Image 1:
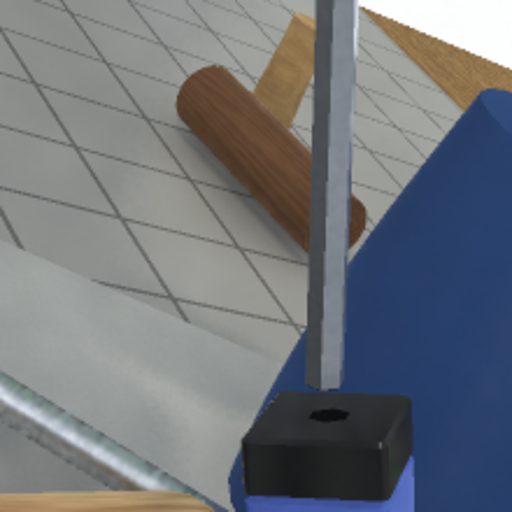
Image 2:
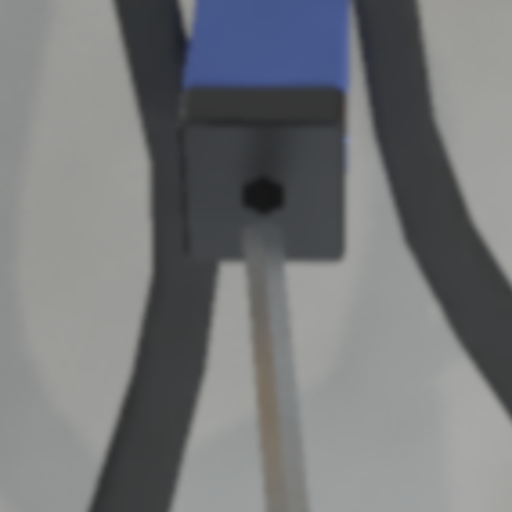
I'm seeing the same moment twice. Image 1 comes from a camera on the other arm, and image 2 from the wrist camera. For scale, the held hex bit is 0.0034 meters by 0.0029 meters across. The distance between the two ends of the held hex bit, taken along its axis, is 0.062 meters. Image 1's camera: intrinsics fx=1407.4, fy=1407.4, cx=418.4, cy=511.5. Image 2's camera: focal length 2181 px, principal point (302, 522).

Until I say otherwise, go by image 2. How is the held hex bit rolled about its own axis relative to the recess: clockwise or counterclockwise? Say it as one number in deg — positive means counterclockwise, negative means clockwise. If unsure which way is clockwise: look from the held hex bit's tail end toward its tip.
2

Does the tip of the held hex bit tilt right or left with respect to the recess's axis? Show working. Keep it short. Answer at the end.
Tip at (262, 235)
20 mm back along its center line: (279, 426)
If it were straight, that would be at (250, 408)
The difference has a component of 30.6 px right
At about 14.61 px/mm, that's 30.6 / 14.61 = 2.1 mm
Its tail end leans asin(2.1 / 20) = 6° that way, so its tip points left
Answer: left

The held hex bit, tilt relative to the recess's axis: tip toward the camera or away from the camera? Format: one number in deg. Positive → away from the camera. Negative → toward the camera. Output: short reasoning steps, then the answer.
Tip at (262, 235)
20 mm back along its center line: (279, 426)
If it were straight, that would be at (250, 408)
The difference has a component of 18.0 px away from the camera
At about 11.24 px/mm, that's 18.0 / 11.24 = 1.6 mm
Its tail end leans asin(1.6 / 20) = 5° that way, so its tip points toward the camera
Answer: -5

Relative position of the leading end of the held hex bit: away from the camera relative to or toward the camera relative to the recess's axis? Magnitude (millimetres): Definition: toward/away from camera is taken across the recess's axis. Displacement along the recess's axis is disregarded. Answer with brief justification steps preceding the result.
Image 2: tip at (262, 235), recess at (263, 196)
Image 1: tip at (324, 384), recess at (329, 415)
Let g be the gap along the axis, d the offset away from image 2's camera, and s the offset to the right in image 2
s ≈ 0.1 mm
In image 2 it looks 2.9 mm out along the axis: 0.57 g + 0.82 d = 2.9
In image 1 it looks 2.6 mm out along the axis: 0.95 g - 0.31 d - 0.1 s = 2.6
Solving: g = 3.2 mm, d = 1.3 mm
Answer: away, 1.3 mm

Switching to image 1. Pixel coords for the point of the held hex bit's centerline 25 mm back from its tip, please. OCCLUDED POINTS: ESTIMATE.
(334, 78)

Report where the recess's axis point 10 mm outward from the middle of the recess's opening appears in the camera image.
(323, 300)

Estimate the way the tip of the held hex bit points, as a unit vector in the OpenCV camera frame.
[-0.06, 0.87, 0.48]

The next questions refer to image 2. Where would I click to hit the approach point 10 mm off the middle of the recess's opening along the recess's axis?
(258, 275)

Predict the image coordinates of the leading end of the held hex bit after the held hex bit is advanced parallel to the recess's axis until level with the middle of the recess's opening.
(263, 210)

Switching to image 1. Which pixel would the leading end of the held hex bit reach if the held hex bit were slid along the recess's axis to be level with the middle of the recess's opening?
(325, 420)

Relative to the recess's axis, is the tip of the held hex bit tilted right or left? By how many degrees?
left, 4 degrees

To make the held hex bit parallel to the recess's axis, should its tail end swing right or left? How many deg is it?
left, 4 degrees
